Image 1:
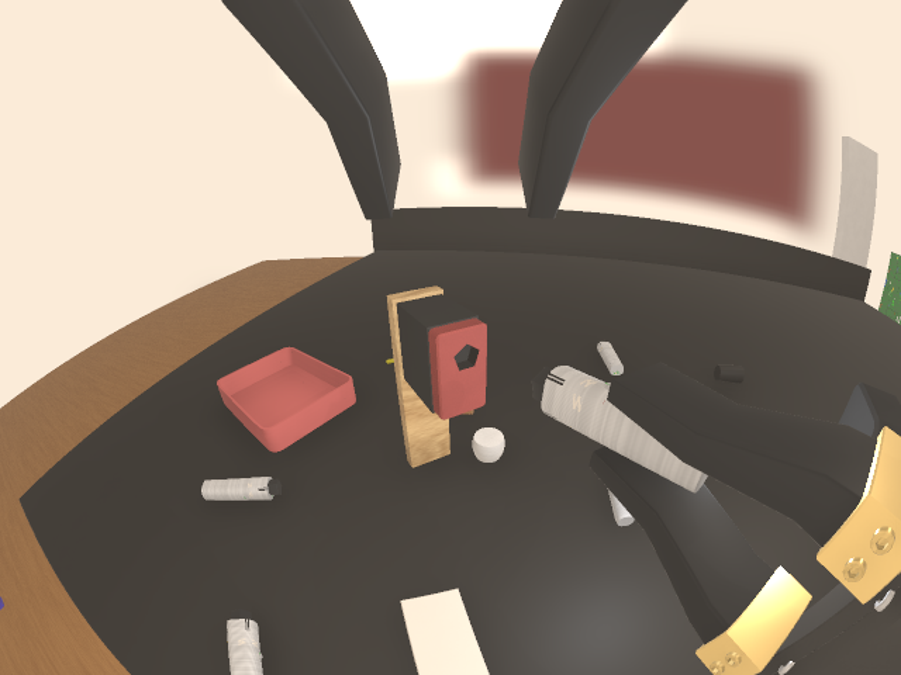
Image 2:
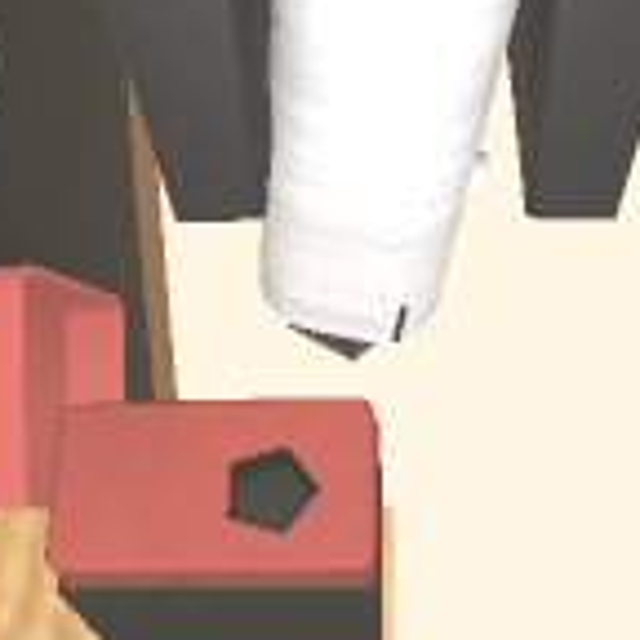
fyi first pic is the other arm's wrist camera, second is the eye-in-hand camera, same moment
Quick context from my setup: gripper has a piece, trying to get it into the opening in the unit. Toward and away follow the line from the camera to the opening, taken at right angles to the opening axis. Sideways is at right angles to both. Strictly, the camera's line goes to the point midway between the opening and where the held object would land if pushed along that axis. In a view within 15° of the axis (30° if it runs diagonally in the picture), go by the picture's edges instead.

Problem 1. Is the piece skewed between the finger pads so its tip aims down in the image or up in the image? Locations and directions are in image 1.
Down
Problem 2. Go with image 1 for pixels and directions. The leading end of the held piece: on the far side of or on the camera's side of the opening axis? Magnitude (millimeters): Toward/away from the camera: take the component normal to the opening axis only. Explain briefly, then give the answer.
Image 1: tip at [542, 382], opening at [467, 357]
Image 2: tip at [346, 309], opening at [269, 490]
Let g be the gap along the axis, d the offset away from image 1's camera, and s the offset downward in image 1
s ≈ -11.0 mm
In image 1 it looks 28.9 mm out along the axis: 0.65 g + 0.76 d + 0.03 s = 28.9
In image 2 it looks 17.4 mm out along the axis: 0.39 g - 0.44 d + 0.8 s = 17.4
Solving: g = 56.3 mm, d = -9.7 mm
Answer: Camera's side, 9.7 mm
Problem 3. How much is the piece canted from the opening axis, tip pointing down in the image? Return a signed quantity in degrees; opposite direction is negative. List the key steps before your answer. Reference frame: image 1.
Tip at [542, 382]
30 mm back along its center line: [603, 413]
If it were straight, that would be at [599, 423]
The difference has a component of 10.4 px up in the image
At about 3.01 px/mm, that's 10.4 / 3.01 = 3.5 mm
Its tail end leans asin(3.5 / 30) = 7° that way, so its tip points down in the image
Answer: 7
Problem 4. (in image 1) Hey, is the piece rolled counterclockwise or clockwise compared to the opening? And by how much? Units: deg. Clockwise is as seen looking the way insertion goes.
Clockwise, 11 degrees
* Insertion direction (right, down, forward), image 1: [-0.47, -0.37, 0.80]
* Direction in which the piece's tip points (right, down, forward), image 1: [-0.51, -0.25, 0.82]
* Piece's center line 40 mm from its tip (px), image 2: [380, 84]
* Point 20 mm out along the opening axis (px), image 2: [254, 436]
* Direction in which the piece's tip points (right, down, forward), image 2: [-0.08, 0.23, 0.97]
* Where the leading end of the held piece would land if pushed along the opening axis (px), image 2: [361, 494]
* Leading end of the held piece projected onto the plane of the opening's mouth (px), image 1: [468, 331]
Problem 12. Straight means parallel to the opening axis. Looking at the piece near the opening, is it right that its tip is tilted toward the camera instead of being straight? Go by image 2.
No
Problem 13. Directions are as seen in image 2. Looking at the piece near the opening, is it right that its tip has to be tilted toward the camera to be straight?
Yes
